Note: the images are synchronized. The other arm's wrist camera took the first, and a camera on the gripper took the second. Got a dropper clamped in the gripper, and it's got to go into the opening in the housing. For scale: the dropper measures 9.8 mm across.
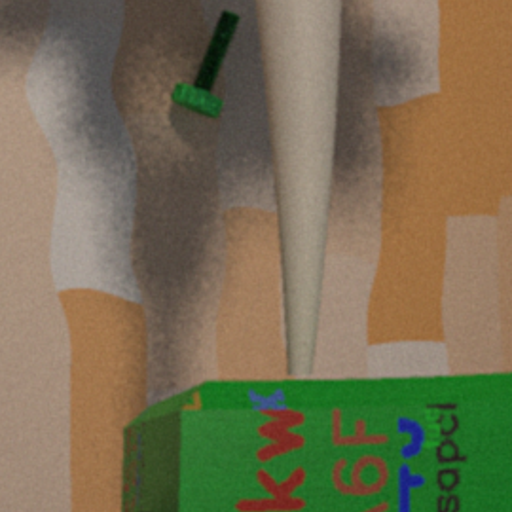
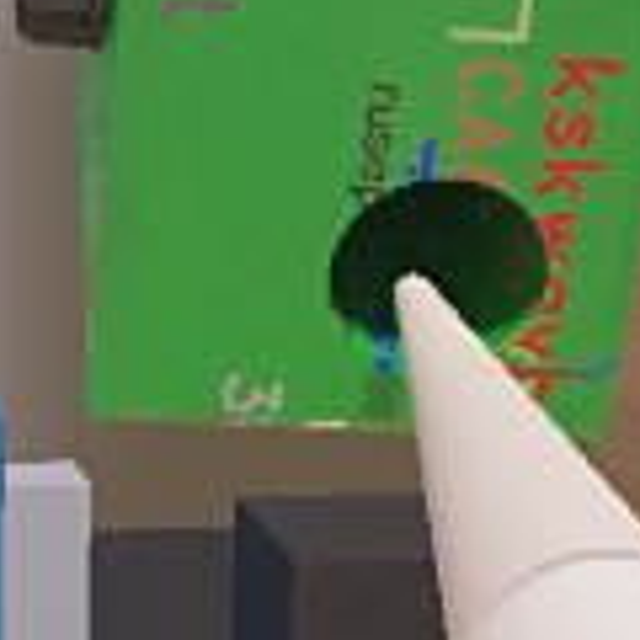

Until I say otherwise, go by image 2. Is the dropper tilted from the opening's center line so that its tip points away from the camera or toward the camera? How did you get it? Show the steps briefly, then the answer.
If it were straight, the dropper would be seen about 28° from end-on
It's seen about 20° from end-on
Its rear end leans 28 - 20 = 8° toward the camera, so its tip points away from the camera
=> away

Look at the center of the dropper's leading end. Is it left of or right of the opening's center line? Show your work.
Tip at (412, 293), opening at (438, 280)
Gap along the axis ≈ 2.1 mm
Pushed straight in, it lands at (407, 275)
Its miss has a component of 28.5 px left
Scale that way ≈ 18.6 px/mm
Offset = 28.5 / 18.6 = 1.5 mm
=> left

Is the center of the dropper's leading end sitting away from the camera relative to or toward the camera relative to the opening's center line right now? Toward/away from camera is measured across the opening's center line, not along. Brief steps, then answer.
Image 2: tip at (412, 293), opening at (438, 280)
Image 1: tip at (299, 375), opening at (278, 401)
Let g be the gap along the axis, d the offset away from image 2's camera, and s the offset to the right in image 2
s ≈ -1.5 mm
In image 2 it looks 0.2 mm out along the axis: 0.47 g + 0.88 d + 0.01 s = 0.2
In image 1 it looks 2.1 mm out along the axis: 1.0 g - 0.05 d + 0.04 s = 2.1
Solving: g = 2.1 mm, d = -0.9 mm
=> toward

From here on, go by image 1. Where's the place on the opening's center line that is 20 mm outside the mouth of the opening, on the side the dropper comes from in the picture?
(272, 166)

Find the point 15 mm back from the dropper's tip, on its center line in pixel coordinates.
(302, 192)

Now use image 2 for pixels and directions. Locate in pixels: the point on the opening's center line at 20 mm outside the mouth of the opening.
(499, 472)

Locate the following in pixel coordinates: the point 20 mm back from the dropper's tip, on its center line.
(477, 429)

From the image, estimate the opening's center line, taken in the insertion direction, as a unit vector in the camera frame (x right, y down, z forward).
[0.02, -0.39, 0.92]

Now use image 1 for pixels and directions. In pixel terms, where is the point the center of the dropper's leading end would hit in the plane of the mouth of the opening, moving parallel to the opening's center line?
(299, 401)
